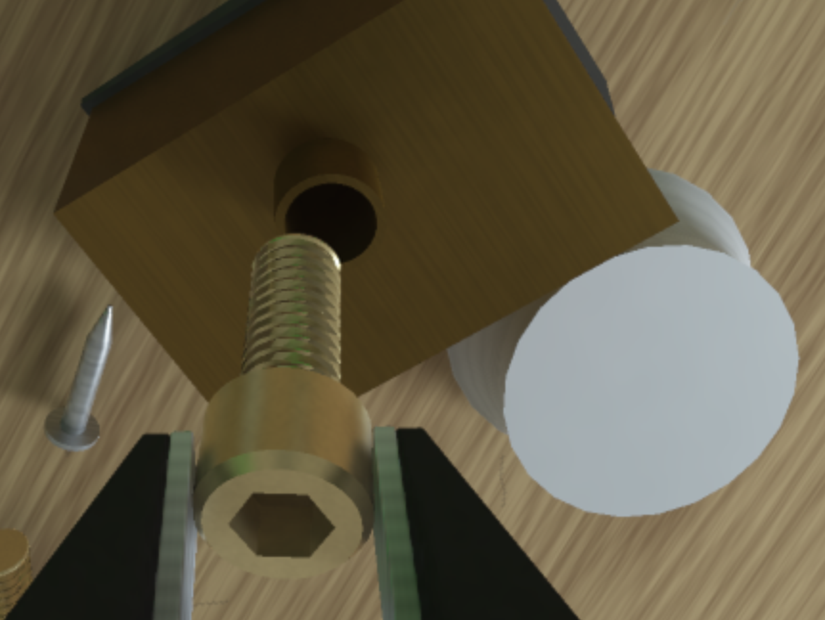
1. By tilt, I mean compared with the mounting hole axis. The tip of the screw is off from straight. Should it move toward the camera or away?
away
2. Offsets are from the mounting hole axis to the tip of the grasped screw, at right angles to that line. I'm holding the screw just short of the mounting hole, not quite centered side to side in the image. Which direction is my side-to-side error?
Leftward.
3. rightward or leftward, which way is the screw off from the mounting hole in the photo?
leftward
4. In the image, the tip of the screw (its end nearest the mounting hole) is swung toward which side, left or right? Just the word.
right
